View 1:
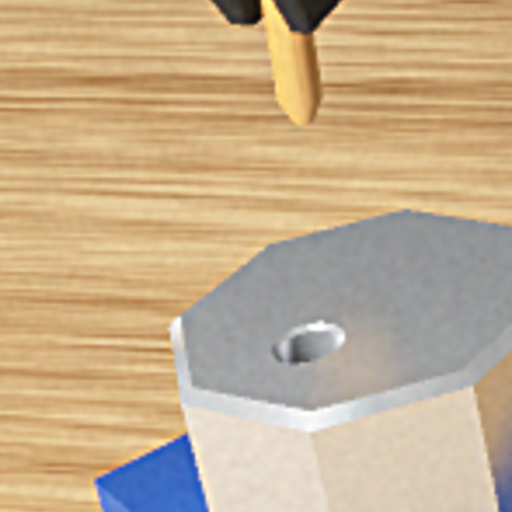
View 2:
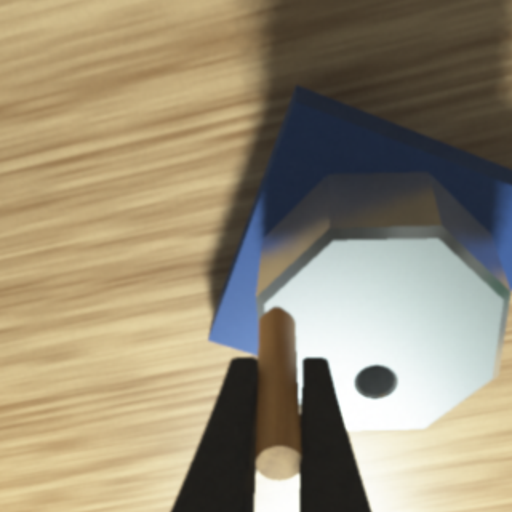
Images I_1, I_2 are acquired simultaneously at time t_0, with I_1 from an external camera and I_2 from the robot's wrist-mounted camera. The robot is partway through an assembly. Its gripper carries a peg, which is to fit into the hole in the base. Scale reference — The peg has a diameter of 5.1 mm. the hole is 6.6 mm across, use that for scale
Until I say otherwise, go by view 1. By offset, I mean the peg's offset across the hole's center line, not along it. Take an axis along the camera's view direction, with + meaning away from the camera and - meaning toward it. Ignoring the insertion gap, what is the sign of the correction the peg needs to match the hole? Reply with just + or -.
-
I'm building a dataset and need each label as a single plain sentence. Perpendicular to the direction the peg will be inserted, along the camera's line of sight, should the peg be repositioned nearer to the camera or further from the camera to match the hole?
It should be repositioned nearer to the camera.
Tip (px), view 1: (304, 120)
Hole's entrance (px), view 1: (307, 342)
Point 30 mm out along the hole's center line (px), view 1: (248, 89)
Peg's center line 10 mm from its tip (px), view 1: (291, 40)
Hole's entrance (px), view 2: (375, 382)
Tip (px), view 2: (276, 313)
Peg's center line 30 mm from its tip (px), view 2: (279, 458)
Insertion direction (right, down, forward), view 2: [0.00, -0.64, 0.77]
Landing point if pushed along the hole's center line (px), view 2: (280, 267)
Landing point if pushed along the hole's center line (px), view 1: (326, 218)
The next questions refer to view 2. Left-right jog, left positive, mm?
-14.9 mm
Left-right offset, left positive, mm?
14.9 mm
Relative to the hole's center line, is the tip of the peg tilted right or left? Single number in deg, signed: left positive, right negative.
3
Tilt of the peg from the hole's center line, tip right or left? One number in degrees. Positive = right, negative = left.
-3
